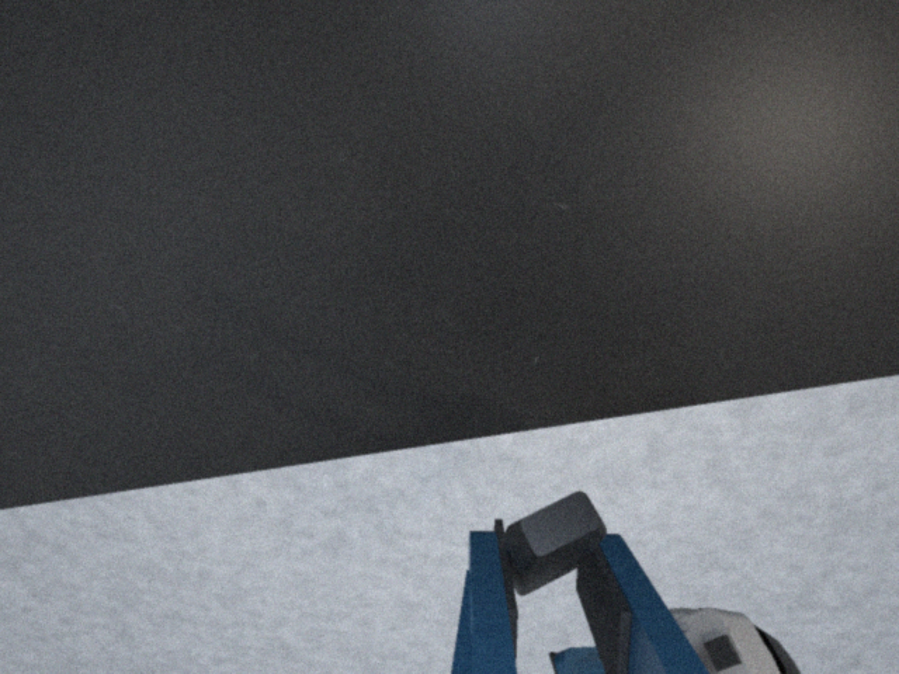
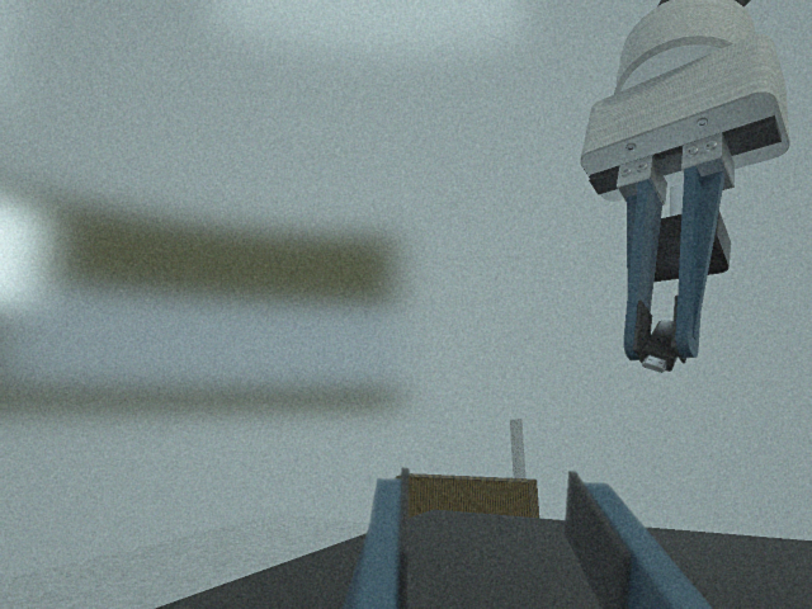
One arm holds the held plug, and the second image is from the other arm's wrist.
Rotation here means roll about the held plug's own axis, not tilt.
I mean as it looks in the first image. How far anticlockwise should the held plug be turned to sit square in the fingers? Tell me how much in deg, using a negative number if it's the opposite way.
-26
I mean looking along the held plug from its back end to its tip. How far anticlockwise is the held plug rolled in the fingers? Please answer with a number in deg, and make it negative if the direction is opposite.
26
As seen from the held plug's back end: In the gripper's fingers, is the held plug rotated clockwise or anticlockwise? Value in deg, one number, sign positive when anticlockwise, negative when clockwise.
26
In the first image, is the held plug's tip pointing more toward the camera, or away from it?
away
